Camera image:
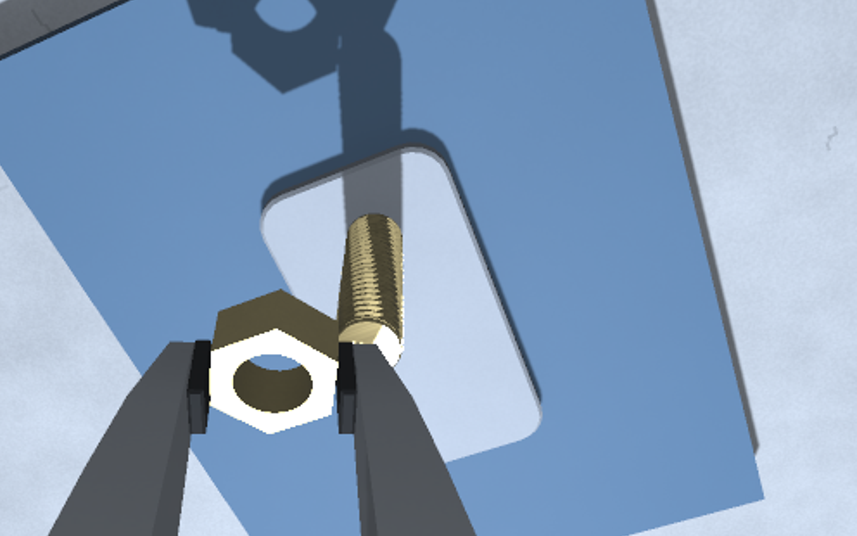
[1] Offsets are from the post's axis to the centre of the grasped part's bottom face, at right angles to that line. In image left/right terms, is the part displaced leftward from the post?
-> Yes

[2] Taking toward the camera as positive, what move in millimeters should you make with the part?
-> -0.7 mm

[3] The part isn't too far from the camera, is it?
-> No, it isn't.

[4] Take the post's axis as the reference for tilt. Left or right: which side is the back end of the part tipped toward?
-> Right

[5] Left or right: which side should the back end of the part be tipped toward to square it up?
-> Left

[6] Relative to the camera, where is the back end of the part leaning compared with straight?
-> Away from the camera

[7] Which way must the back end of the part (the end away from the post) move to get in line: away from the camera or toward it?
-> Toward it

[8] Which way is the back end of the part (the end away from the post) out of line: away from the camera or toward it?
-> Away from the camera
